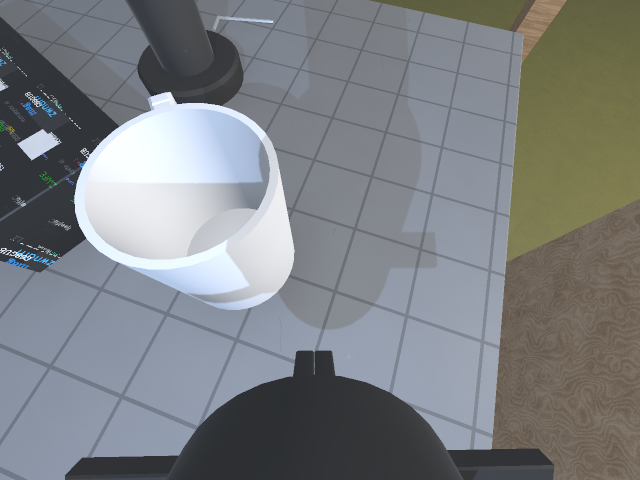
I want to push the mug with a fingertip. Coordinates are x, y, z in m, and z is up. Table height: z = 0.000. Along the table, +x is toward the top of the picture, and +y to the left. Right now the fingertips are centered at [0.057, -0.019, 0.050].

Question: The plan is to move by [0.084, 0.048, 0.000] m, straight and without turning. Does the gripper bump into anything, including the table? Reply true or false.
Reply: true

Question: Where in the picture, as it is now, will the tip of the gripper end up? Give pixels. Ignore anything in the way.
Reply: [230, 207]

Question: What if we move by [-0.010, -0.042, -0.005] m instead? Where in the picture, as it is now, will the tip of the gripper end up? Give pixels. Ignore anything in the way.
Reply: [406, 396]

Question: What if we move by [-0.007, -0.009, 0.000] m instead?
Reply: [333, 391]

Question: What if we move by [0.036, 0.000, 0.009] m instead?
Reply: [314, 289]

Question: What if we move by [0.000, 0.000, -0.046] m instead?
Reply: [314, 367]

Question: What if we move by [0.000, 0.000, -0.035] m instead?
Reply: [314, 368]

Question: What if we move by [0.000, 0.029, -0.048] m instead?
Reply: [267, 367]
